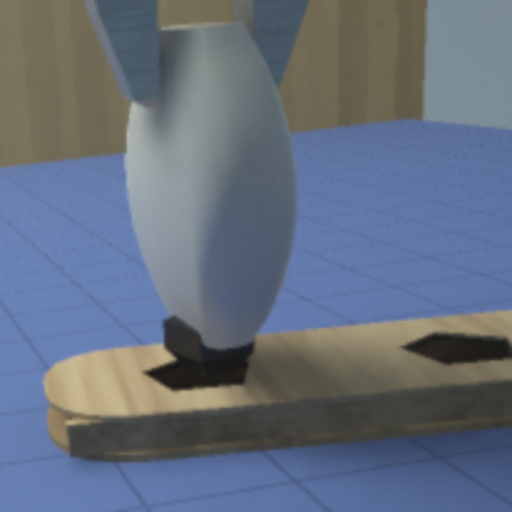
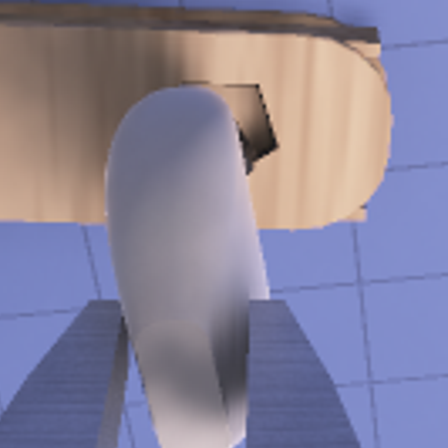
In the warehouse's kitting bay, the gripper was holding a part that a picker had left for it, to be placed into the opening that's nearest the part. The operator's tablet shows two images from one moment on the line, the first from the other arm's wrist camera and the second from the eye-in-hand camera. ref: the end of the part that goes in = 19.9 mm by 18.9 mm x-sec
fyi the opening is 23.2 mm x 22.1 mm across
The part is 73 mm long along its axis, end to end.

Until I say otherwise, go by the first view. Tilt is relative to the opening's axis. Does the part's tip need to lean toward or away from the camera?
It needs to lean toward the camera.

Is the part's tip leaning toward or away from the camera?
It's leaning away from the camera.

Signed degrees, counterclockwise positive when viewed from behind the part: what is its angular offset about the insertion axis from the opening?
+11

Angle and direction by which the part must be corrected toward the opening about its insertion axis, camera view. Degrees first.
11° clockwise

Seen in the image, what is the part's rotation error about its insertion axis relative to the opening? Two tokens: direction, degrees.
anticlockwise 11

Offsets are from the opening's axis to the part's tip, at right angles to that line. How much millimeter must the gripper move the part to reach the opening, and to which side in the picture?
3.2 mm to the left
